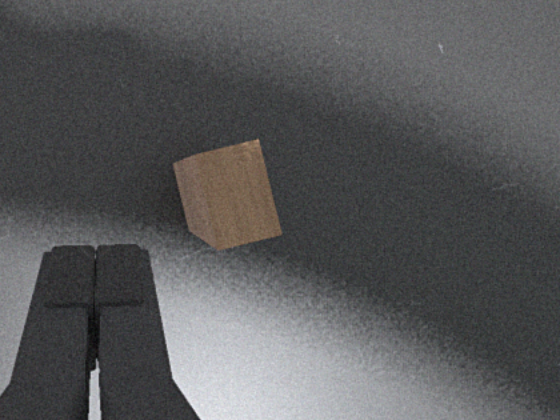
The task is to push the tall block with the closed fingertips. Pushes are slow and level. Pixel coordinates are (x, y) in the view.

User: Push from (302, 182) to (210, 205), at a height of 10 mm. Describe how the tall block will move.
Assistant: It slides, and turns clockwise by about 35° (seen from above).
